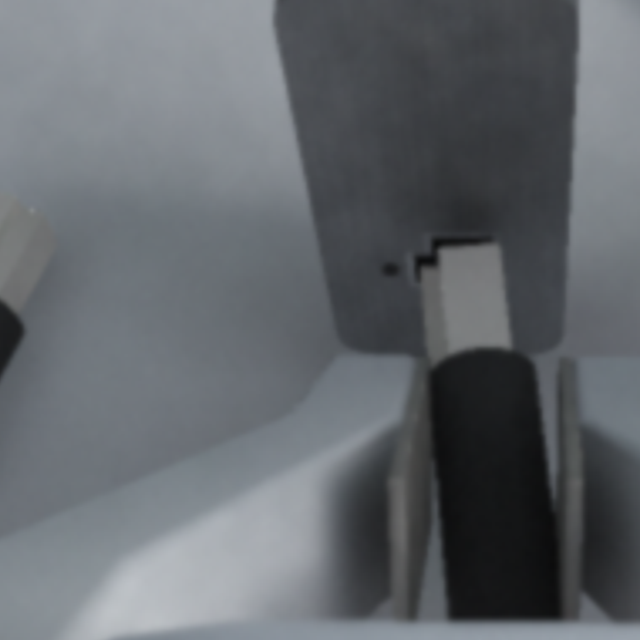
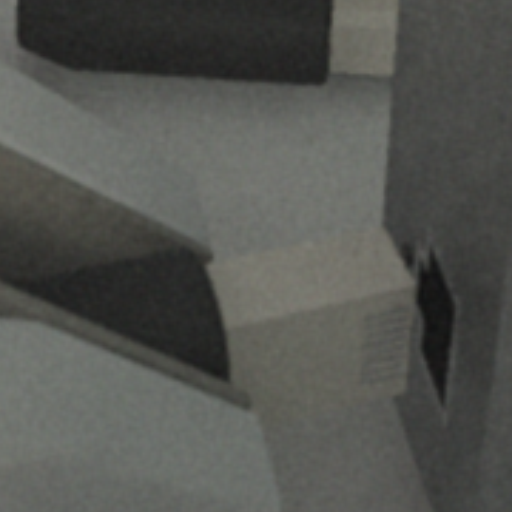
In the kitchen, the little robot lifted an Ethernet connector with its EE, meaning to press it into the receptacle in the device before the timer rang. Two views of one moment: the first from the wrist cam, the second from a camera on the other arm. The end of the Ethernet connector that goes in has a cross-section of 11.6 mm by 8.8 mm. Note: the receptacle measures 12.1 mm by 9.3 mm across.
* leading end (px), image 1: (470, 276)
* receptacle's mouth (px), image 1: (463, 268)
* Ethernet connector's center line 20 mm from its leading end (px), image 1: (486, 430)
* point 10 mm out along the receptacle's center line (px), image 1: (461, 341)
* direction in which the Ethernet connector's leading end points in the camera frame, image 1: [-0.09, -0.89, 0.45]
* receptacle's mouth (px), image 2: (437, 328)
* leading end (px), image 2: (396, 309)
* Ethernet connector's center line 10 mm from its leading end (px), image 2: (272, 338)
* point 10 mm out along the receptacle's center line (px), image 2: (314, 347)
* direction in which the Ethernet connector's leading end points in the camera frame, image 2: [0.94, -0.17, 0.29]
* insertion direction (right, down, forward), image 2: [0.97, -0.11, 0.20]
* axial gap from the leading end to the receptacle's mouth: 3.9 mm
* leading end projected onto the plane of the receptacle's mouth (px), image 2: (444, 302)
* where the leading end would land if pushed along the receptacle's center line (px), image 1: (470, 248)
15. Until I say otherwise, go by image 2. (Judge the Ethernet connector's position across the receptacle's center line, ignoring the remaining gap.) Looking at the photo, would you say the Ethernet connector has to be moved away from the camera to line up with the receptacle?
Yes
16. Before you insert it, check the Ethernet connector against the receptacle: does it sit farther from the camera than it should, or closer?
Closer
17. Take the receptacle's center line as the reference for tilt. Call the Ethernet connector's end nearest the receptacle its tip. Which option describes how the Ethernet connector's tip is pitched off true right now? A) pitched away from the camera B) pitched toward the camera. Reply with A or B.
A
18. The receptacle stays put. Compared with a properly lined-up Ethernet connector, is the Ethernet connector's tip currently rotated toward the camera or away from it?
The tip is rotated 4.3° away from the camera.
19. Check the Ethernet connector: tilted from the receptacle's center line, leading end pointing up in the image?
yes
